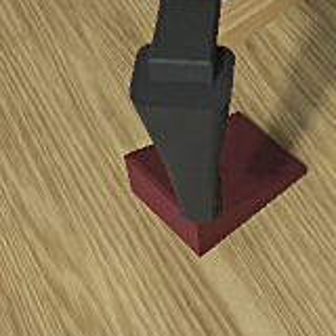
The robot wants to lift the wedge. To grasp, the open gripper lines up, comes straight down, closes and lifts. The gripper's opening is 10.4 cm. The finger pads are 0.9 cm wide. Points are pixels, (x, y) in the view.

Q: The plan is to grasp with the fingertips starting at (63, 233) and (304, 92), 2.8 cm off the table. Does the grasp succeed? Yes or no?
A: No
